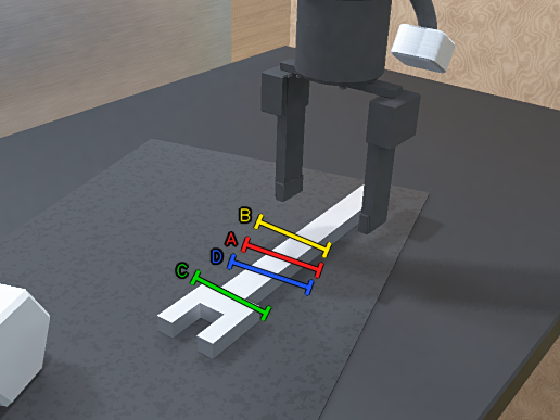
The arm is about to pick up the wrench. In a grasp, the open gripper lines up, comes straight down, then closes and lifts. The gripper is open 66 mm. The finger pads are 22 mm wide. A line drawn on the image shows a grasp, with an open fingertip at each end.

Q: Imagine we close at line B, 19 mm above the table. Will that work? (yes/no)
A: no
